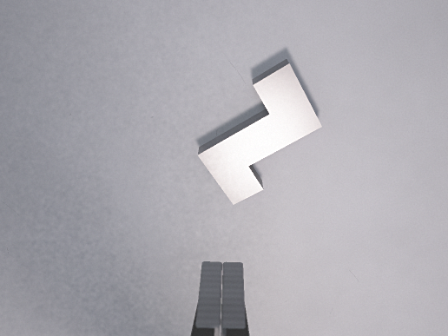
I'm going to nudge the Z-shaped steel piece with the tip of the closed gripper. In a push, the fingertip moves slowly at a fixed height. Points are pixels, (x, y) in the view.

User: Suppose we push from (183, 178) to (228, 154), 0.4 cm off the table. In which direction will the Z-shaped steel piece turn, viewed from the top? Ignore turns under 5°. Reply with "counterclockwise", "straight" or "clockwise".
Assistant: straight
